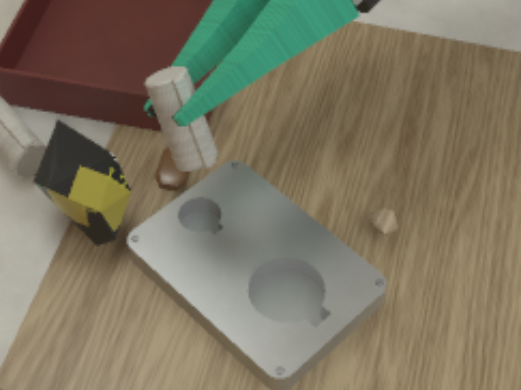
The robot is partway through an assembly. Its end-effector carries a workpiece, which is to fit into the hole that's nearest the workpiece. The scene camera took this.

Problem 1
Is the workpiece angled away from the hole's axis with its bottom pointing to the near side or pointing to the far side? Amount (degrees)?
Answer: near side, 28°

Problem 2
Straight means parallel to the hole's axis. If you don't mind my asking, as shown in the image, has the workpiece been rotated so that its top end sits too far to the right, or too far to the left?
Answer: Its top end sits 17° too far to the left.

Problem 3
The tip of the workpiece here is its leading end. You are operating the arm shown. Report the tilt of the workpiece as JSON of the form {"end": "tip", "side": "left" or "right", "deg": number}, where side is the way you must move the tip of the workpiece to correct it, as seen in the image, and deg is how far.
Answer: {"end": "tip", "side": "left", "deg": 17}

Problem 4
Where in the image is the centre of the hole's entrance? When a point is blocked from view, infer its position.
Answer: (199, 214)

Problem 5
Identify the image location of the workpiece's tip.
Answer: (198, 161)

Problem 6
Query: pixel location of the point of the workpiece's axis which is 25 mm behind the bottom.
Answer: (182, 119)

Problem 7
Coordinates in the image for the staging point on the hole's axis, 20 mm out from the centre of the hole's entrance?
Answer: (198, 192)

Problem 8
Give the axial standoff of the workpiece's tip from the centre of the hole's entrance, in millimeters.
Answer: 48 mm

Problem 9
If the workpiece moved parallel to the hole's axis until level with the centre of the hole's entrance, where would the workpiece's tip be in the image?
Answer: (200, 216)
